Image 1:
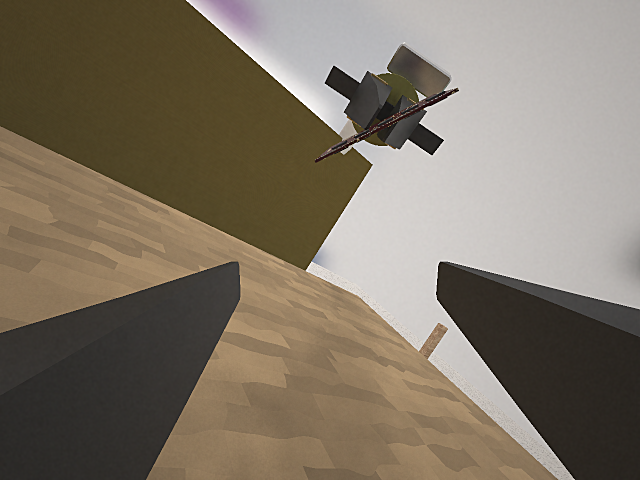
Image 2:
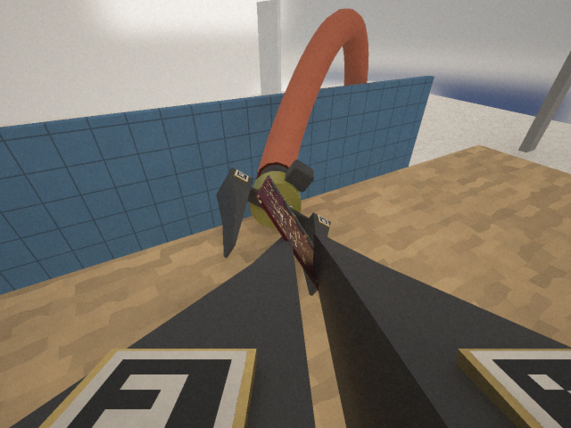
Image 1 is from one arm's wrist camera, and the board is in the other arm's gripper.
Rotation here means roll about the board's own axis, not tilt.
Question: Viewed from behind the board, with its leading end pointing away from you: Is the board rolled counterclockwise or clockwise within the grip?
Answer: Counterclockwise
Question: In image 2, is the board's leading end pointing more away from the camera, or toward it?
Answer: Away
